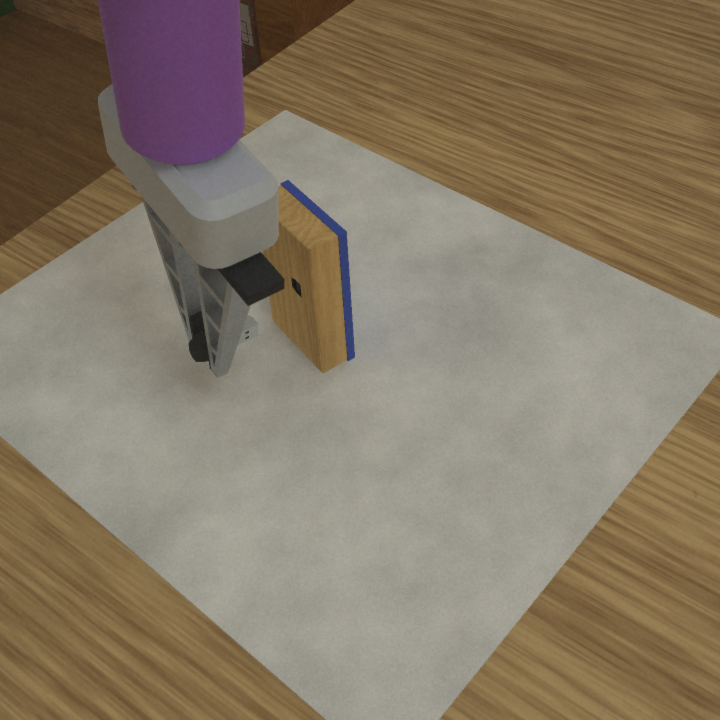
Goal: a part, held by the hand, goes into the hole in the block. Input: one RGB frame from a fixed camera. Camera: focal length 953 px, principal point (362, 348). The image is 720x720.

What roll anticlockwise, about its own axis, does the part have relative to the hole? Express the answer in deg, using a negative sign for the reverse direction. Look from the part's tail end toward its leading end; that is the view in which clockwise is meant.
-6.8

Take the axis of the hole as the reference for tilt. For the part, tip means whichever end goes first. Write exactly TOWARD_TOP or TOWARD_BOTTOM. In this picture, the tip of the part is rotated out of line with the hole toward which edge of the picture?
TOWARD_BOTTOM

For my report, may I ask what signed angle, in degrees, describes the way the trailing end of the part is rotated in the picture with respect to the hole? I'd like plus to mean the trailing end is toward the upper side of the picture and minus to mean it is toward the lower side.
+3.0°

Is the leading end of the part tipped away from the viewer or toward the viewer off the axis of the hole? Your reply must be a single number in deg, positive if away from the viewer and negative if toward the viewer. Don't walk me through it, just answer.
3.6

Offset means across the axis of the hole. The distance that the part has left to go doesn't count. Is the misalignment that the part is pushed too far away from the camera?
No

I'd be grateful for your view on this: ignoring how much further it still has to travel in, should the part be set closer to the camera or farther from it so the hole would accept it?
farther
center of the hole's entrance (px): (296, 286)
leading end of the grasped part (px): (253, 324)
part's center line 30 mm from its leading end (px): (193, 351)
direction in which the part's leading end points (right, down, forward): [0.81, -0.40, 0.44]
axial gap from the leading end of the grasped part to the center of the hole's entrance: 28.4 mm
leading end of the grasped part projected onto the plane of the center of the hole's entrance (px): (307, 296)
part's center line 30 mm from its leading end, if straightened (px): (193, 355)
